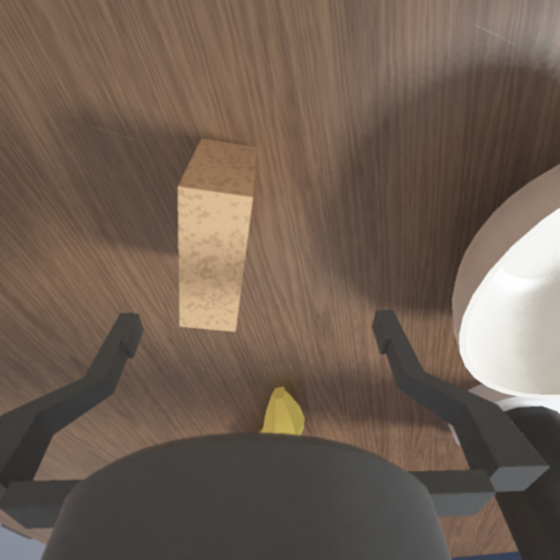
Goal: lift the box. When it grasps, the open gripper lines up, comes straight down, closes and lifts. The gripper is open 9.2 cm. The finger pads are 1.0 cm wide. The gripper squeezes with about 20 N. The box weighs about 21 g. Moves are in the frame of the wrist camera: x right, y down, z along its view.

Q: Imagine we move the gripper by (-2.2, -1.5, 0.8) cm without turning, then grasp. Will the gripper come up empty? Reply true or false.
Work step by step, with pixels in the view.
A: Open fingertips: (97, 284) and (316, 281)
Their height above the table: 4.4 cm
Way in: clear.
The fingers overlap it by 0.7 cm from their tips.
Width at the pads: 2.6 cm
Once gripped, the pads press on it about 10° from head-on.
Weight: about 21 g
Center of mass: (218, 235), 1.2 cm horizontally from the middle of where it's gripped
The pads can hold that.
Answer: false

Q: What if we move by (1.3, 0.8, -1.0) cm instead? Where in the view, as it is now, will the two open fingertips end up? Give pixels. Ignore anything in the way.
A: (165, 345) and (414, 342)

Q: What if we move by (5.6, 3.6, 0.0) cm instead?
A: (283, 412) and (512, 408)
